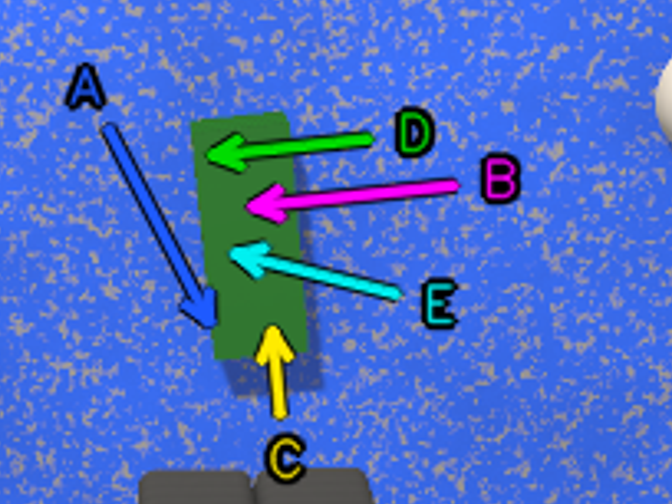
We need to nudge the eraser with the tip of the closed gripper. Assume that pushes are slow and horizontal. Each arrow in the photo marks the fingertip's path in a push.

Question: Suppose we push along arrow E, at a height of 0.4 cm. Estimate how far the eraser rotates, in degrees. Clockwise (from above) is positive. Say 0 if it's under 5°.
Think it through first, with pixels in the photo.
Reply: The push goes from (396, 293) to (236, 254).
In the photo, it goes mostly left.
The center of mass is at (249, 236).
The push's line passes below the center of mass.
Pushing left, below the center of mass, turns it clockwise.
Answer: 40
